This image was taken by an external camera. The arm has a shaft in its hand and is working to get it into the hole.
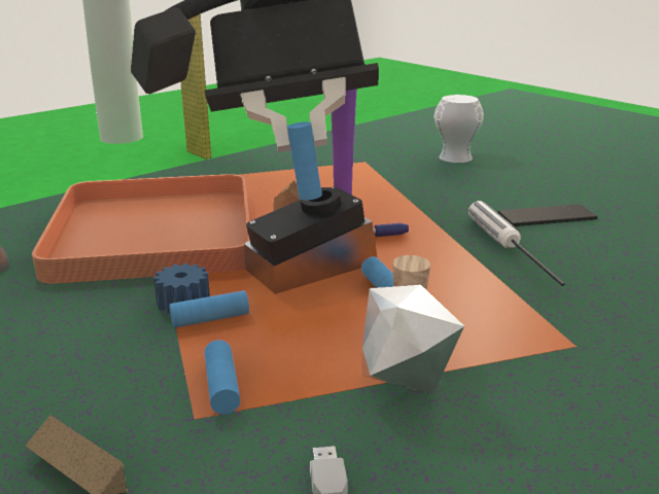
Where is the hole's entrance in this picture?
(319, 195)
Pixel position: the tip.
(310, 196)
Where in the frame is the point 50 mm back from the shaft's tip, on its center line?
(300, 130)
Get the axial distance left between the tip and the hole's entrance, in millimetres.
18.3 mm
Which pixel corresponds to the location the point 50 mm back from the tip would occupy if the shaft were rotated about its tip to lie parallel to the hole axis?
(299, 133)
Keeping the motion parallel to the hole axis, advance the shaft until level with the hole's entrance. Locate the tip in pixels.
(314, 217)
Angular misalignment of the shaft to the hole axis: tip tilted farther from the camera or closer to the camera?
closer
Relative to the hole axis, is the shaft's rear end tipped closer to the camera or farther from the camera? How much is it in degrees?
farther, 8°
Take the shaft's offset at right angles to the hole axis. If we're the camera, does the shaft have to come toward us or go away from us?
away from us
